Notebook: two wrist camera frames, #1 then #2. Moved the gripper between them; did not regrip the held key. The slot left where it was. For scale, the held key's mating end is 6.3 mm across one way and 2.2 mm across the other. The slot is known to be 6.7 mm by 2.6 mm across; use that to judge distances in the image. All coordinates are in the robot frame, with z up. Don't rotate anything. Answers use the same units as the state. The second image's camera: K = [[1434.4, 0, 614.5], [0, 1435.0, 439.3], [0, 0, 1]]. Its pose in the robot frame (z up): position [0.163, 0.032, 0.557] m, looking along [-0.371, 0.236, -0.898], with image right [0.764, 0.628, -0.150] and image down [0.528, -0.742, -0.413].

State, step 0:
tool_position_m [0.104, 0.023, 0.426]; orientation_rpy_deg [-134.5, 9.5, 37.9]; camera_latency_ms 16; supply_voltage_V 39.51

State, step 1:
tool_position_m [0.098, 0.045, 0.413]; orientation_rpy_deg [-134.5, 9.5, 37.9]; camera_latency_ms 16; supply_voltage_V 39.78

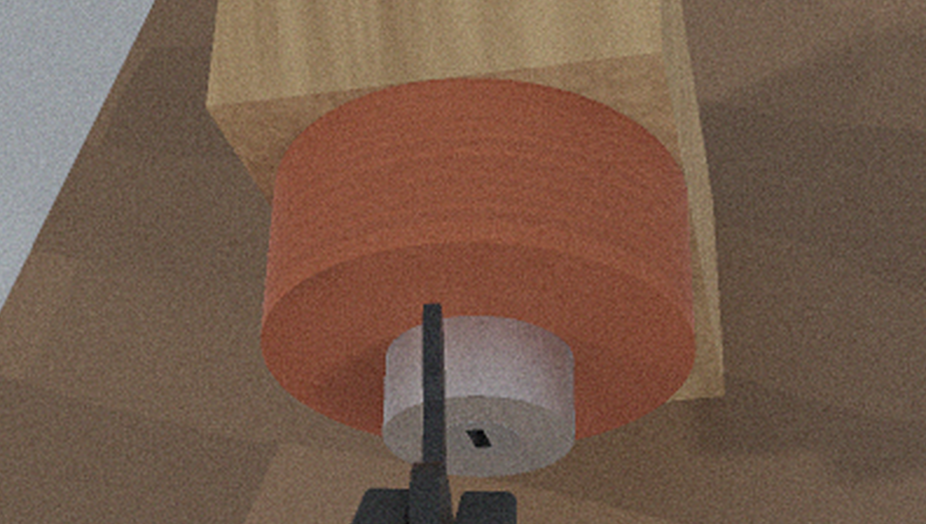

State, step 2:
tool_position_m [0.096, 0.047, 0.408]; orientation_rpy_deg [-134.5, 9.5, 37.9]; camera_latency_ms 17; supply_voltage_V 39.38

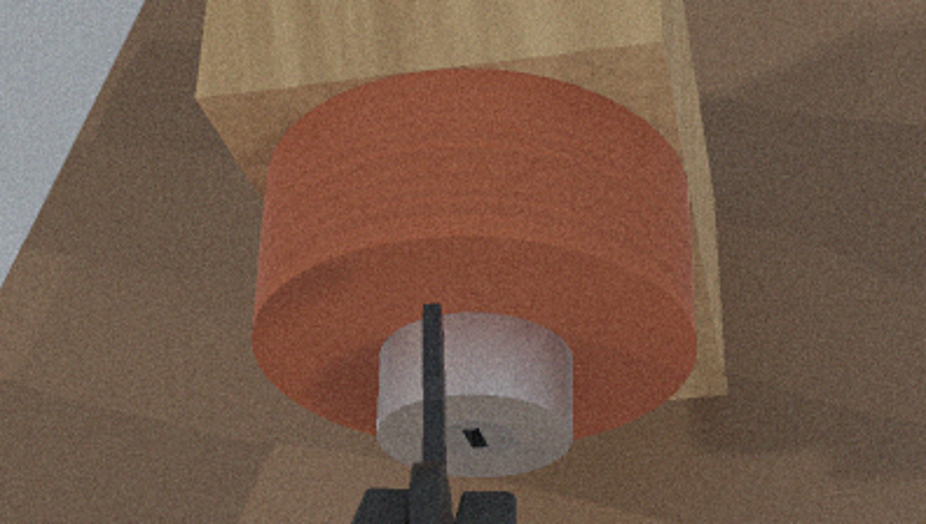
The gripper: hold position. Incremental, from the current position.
[0.000, 0.000, 0.000]
